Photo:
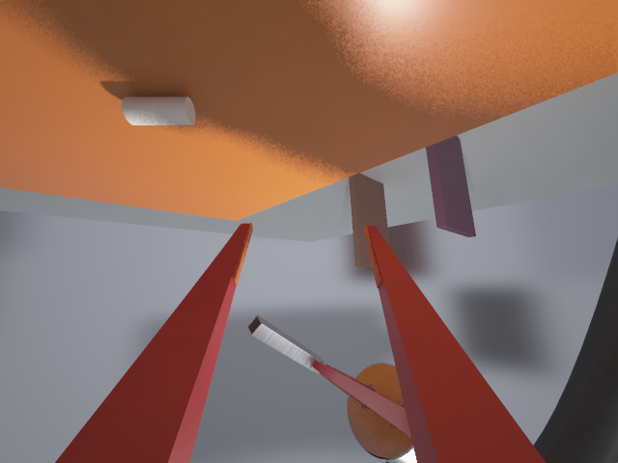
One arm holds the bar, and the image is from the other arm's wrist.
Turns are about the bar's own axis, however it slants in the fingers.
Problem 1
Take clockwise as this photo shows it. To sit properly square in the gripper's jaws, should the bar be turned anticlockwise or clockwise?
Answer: Anticlockwise
